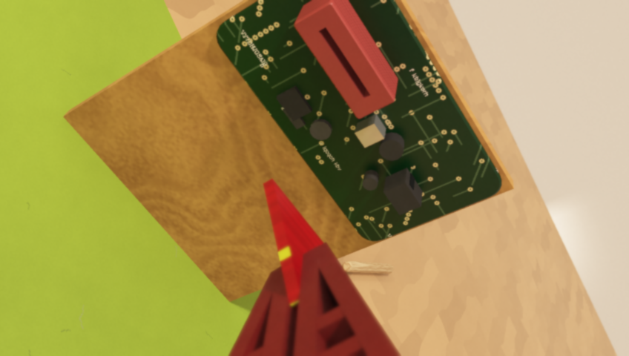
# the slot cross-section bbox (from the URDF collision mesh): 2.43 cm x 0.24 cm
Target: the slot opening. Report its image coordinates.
(345, 63)
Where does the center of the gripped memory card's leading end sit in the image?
(298, 218)
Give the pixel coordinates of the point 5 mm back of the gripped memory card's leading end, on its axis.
(302, 234)
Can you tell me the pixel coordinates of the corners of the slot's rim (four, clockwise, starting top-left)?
(318, 31), (325, 27), (370, 95), (363, 98)
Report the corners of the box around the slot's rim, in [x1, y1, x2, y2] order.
[318, 27, 370, 98]
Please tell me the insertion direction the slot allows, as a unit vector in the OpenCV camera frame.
[0.17, -0.56, 0.81]
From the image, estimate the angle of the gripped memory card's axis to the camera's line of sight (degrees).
41°
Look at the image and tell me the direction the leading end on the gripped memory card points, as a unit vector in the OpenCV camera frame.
[-0.19, -0.60, 0.78]
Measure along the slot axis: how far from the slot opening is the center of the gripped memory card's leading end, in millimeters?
74.5 mm
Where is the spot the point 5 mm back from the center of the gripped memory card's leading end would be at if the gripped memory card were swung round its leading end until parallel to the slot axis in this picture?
(293, 233)
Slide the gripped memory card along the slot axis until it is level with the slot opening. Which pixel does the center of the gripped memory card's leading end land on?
(346, 61)
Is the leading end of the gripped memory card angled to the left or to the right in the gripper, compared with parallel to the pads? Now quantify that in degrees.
0°
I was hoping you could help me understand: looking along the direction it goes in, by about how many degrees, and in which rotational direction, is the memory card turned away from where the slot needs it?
5° clockwise
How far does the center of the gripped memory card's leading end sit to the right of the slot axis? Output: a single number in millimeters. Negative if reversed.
0.1
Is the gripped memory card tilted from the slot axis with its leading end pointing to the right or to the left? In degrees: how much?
left, 21°
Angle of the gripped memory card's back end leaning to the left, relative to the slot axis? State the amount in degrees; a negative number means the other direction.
-21
